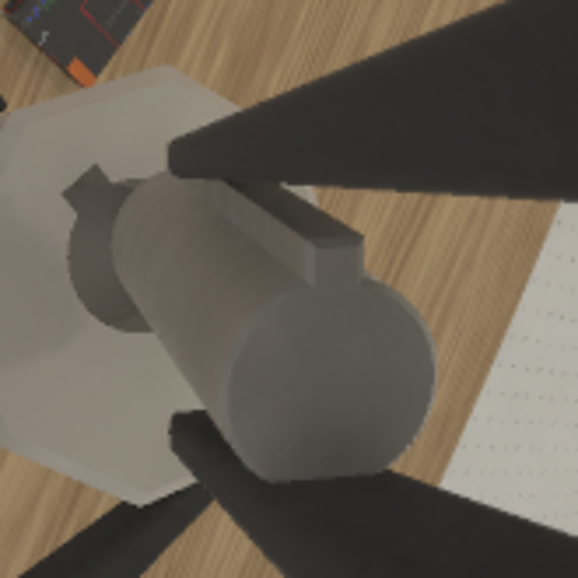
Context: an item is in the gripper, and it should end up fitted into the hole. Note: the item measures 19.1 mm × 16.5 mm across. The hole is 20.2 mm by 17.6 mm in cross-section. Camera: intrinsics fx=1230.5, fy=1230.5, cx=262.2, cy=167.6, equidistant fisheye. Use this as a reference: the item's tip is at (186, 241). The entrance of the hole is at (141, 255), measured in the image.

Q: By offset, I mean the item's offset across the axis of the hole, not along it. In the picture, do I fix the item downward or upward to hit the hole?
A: Fix it downward in the picture.
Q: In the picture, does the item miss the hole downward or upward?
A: It misses upward in the picture.
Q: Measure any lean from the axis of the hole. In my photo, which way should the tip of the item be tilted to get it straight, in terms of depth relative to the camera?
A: Toward the camera
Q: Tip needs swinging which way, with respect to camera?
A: Toward the camera.
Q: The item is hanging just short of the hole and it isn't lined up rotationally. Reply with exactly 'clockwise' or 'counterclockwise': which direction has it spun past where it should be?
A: clockwise
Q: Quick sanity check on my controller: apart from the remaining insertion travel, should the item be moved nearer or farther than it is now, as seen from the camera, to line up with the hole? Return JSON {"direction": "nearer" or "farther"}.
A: {"direction": "nearer"}
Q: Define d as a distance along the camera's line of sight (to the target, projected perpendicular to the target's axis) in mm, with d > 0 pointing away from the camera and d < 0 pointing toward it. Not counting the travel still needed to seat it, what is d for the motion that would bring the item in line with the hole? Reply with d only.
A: -1.7
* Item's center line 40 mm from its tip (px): (298, 353)
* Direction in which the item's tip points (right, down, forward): [-0.27, -0.16, 0.95]
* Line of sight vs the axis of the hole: 22°
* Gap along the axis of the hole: 8.4 mm
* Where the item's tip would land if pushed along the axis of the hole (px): (155, 240)
